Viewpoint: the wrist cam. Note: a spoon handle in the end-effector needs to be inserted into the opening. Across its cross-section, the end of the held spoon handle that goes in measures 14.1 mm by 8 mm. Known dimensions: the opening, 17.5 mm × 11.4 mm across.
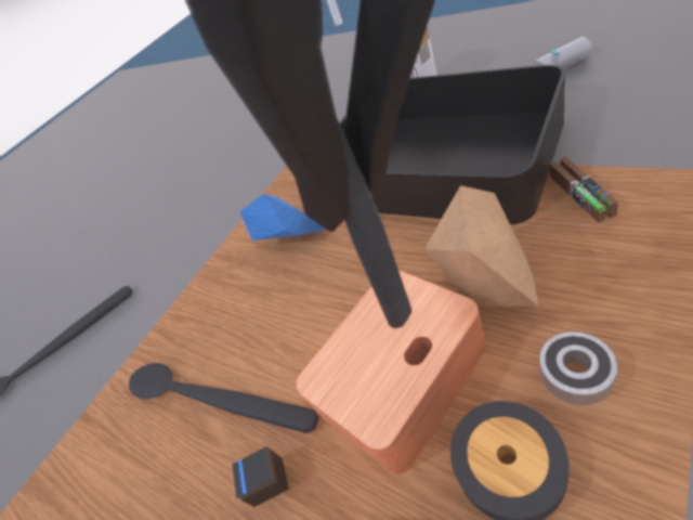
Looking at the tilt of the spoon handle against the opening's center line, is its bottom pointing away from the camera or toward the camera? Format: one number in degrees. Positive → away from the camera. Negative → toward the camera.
2.2
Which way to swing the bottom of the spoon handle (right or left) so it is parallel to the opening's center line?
right
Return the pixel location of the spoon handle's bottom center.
(401, 320)
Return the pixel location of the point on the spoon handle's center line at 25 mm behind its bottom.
(389, 289)
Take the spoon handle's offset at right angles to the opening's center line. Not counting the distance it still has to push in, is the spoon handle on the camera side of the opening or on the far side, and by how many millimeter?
On the far side, 1.6 mm.
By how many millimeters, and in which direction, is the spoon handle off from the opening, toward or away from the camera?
1.6 mm away from the camera
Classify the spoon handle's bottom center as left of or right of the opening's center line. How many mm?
1.3 mm left
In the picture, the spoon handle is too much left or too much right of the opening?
Too much left
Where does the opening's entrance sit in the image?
(418, 350)
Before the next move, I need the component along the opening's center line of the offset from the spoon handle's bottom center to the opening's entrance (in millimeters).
26.8
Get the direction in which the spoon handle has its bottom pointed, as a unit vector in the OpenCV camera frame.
[0.30, 0.63, 0.72]
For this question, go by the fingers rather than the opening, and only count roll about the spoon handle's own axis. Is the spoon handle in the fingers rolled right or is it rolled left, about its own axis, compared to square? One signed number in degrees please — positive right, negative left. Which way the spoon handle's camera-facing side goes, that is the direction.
0.0
